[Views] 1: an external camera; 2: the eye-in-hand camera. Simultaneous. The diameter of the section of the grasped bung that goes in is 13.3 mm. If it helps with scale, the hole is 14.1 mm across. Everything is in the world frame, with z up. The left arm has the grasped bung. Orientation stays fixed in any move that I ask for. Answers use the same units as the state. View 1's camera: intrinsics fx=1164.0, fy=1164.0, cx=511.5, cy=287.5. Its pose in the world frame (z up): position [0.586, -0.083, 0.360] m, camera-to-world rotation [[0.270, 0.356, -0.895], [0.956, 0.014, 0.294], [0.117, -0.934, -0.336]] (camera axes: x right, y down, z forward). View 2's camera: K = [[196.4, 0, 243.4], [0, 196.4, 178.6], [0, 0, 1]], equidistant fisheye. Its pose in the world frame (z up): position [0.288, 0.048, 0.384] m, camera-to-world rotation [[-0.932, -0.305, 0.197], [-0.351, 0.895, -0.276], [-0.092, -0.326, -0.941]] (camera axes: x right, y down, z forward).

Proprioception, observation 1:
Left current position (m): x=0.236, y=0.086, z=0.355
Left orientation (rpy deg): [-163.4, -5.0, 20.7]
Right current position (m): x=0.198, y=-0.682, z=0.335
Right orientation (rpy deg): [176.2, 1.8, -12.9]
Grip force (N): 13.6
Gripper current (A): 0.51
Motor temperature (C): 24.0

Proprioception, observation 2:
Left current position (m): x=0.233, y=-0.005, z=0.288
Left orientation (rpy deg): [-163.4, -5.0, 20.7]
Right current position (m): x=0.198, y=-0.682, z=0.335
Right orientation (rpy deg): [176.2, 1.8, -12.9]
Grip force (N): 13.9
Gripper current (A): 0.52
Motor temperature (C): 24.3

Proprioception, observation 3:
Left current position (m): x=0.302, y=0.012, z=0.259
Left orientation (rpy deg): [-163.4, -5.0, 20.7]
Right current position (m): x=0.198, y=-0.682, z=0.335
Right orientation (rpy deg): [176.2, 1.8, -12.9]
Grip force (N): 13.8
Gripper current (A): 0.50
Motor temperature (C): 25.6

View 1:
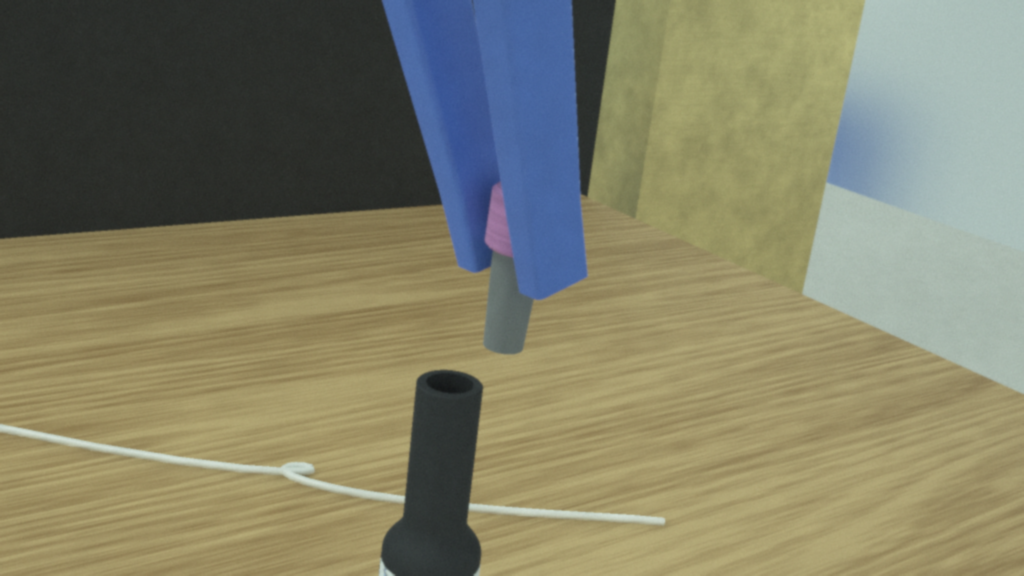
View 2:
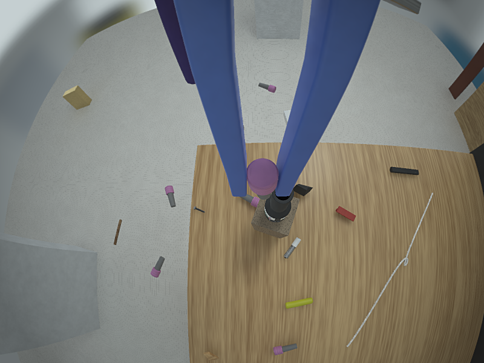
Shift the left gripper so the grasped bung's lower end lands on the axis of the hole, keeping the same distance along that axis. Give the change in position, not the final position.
x=-0.014, y=-0.010, z=0.000
